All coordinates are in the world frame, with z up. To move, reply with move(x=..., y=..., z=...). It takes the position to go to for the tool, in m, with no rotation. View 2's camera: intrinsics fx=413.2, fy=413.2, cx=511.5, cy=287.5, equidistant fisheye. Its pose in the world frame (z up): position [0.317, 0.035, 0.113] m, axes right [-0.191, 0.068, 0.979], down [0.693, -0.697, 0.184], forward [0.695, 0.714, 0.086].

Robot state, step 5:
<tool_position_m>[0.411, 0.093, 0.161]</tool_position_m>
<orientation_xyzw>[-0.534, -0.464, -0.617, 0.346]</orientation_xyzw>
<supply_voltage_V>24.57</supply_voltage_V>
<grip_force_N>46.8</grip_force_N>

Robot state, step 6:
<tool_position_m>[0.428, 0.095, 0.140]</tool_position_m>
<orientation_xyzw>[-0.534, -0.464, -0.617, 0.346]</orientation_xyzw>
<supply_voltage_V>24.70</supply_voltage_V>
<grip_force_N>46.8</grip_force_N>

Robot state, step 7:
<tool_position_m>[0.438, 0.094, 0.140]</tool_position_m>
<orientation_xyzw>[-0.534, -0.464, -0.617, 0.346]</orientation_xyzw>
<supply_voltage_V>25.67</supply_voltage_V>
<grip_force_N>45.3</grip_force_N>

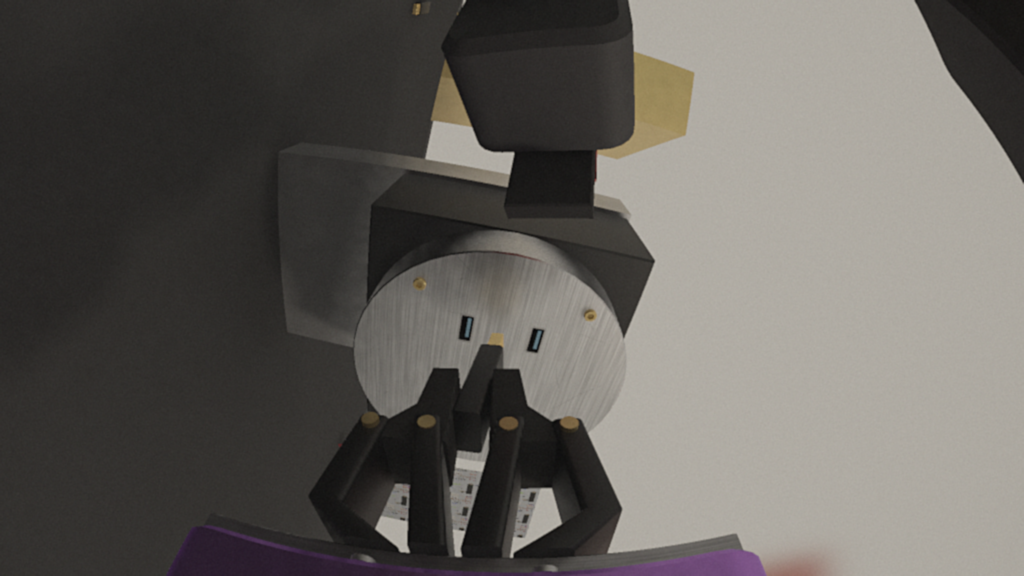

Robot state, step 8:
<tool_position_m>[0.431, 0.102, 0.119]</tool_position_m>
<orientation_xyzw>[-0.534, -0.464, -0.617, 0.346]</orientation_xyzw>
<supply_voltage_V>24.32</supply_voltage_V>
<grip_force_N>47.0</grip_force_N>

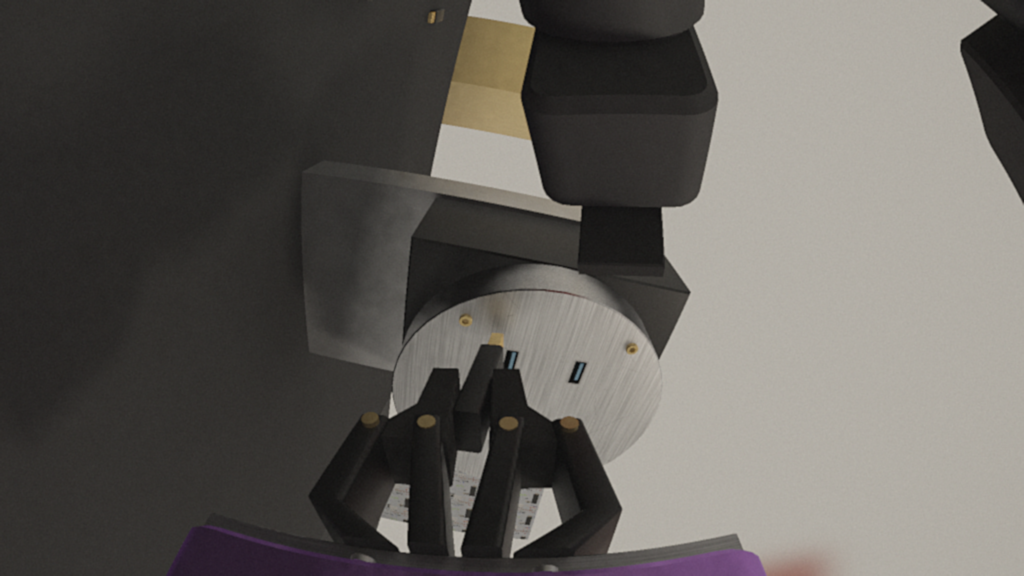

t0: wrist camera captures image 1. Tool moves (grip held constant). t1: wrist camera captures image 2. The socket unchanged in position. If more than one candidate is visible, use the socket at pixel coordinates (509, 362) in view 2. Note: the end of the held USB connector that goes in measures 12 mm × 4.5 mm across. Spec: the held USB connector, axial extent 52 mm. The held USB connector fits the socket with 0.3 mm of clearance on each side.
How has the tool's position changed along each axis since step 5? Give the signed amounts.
[0.020, 0.009, -0.042]
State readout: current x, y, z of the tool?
[0.431, 0.102, 0.119]
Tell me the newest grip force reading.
47.0 N
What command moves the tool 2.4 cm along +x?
move(x=0.455, y=0.102, z=0.119)
